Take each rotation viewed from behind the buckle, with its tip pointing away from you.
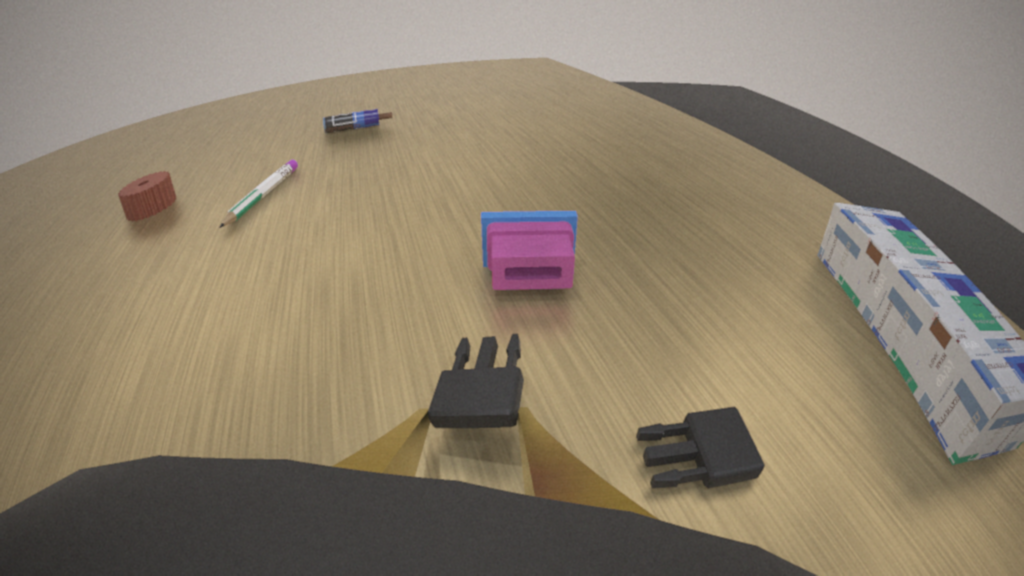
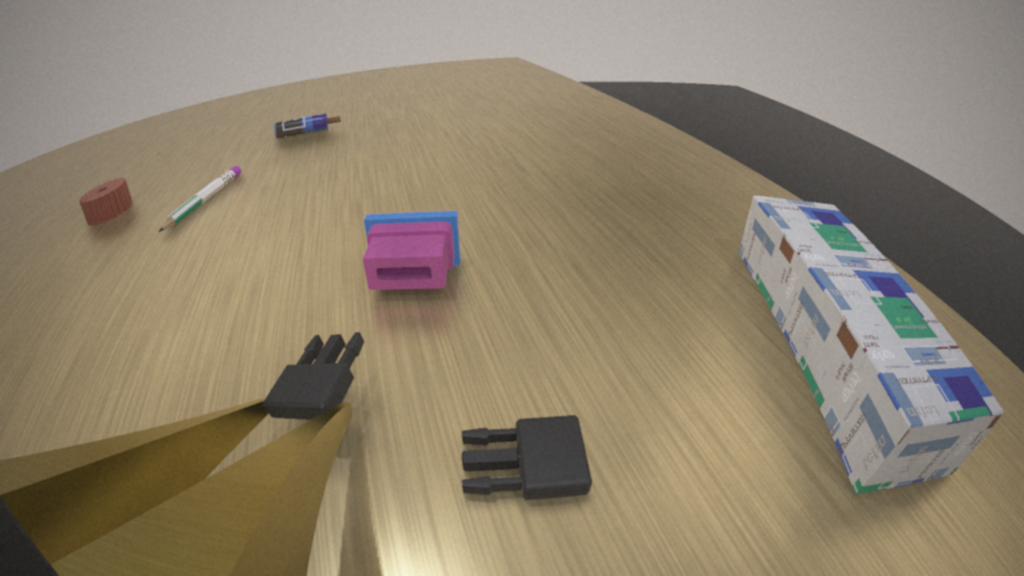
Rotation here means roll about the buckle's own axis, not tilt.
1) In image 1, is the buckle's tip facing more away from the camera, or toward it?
Away
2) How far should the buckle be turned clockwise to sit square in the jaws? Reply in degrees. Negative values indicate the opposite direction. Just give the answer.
12
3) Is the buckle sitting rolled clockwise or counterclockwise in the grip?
Counterclockwise
